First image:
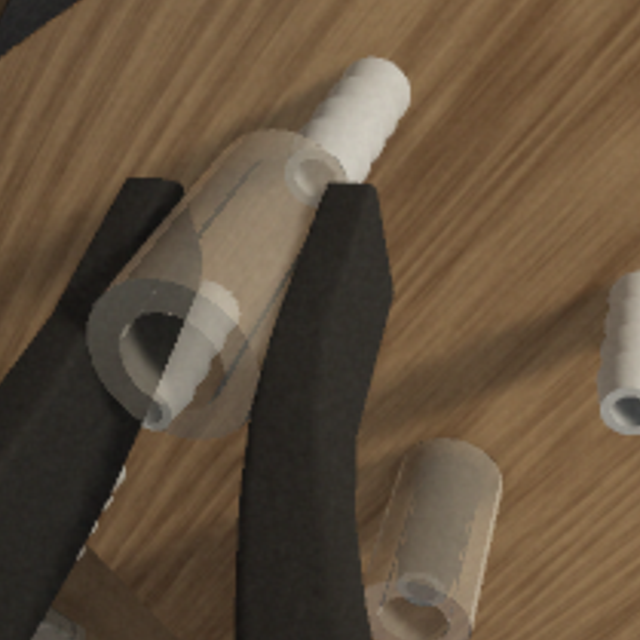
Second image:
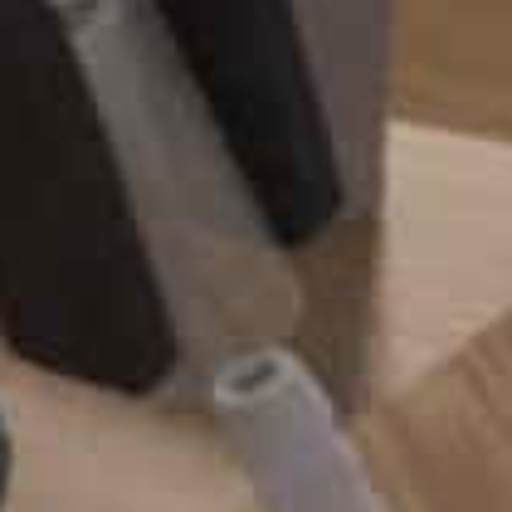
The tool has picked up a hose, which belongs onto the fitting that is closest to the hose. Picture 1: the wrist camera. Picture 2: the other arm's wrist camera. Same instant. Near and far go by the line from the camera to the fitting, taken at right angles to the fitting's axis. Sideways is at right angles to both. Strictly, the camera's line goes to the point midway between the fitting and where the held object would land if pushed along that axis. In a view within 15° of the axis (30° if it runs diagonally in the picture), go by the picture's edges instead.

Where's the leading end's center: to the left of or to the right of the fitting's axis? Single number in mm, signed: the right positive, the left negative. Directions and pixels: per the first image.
-1
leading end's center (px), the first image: [283, 199]
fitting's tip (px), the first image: [316, 178]
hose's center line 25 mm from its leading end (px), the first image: [173, 359]
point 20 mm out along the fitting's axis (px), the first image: [239, 297]
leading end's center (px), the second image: [213, 345]
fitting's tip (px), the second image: [252, 377]
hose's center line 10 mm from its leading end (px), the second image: [149, 225]
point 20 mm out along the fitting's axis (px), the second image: [130, 138]
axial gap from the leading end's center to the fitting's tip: 4 mm
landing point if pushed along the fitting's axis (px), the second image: [237, 393]
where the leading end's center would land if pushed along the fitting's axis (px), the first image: [298, 177]
